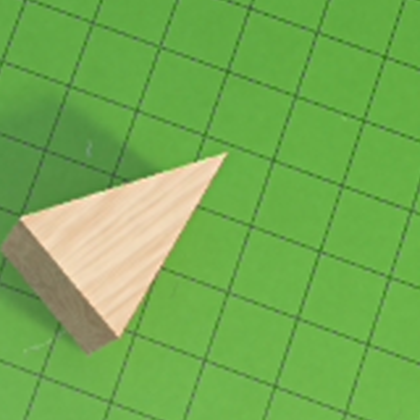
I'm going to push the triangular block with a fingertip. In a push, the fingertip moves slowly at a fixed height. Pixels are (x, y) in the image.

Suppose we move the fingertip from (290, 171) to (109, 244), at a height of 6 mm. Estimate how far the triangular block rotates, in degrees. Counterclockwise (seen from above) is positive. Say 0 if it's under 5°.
25
